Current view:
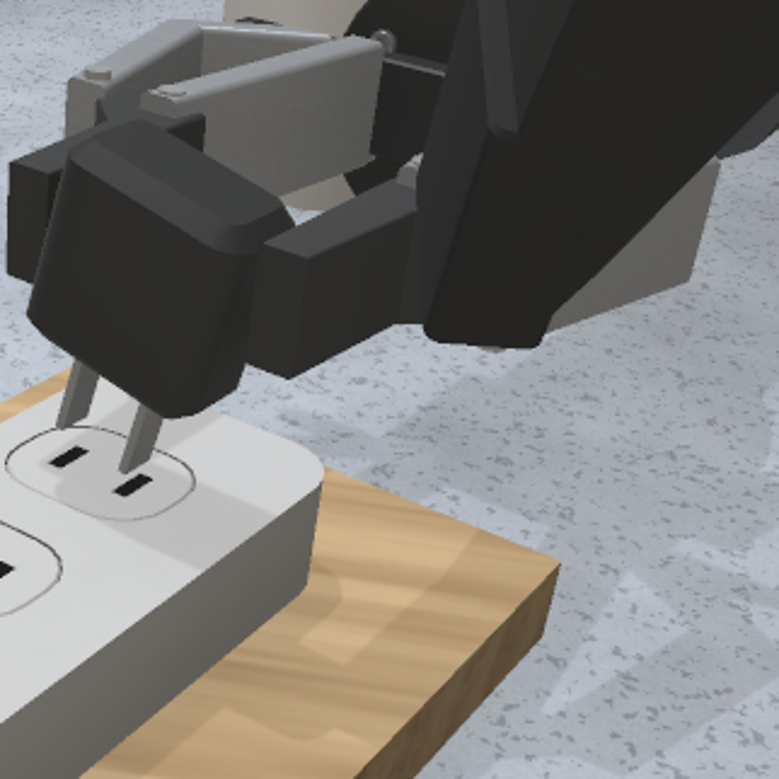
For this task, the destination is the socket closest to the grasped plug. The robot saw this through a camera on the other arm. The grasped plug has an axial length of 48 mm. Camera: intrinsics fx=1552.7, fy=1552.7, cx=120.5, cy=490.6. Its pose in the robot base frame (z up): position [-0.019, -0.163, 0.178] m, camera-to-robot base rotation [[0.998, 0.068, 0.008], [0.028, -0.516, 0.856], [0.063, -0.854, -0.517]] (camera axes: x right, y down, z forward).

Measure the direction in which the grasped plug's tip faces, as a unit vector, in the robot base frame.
[-0.19, 0.13, -0.97]

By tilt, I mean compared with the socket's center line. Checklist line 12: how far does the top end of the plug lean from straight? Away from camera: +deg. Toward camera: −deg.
-8°

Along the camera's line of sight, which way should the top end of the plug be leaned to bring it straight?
Away from the camera

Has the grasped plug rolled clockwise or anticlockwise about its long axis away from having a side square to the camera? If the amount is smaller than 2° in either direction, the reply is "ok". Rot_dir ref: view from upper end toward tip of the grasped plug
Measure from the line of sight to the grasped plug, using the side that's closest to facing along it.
clockwise

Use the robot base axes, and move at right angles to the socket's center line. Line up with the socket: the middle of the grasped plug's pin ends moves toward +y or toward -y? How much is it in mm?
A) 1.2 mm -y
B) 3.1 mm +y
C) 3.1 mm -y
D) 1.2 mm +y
D

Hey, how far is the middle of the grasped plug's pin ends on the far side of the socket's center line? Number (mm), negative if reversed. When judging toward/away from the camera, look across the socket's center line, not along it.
-1.2

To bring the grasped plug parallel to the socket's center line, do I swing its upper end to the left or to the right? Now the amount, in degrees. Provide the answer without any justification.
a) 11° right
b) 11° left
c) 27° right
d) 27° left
b

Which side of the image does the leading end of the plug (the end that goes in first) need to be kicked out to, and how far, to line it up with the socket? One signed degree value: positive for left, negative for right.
-11°

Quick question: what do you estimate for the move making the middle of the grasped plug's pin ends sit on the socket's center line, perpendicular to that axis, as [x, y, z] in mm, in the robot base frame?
[0.0, 1.2, 0.0]

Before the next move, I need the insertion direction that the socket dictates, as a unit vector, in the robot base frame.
[0.00, 0.00, -1.00]

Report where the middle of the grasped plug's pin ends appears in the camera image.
[101, 444]

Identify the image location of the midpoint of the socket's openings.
[100, 471]

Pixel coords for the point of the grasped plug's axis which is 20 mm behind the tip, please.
[134, 339]

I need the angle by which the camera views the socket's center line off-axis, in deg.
60

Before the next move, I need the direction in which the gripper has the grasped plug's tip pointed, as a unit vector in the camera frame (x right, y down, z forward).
[-0.25, 0.75, 0.61]

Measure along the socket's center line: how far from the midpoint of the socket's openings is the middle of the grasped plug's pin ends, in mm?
5.4 mm

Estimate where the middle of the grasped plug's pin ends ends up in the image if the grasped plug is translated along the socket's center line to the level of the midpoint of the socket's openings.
[99, 474]

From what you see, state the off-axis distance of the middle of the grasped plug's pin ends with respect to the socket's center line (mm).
1.2
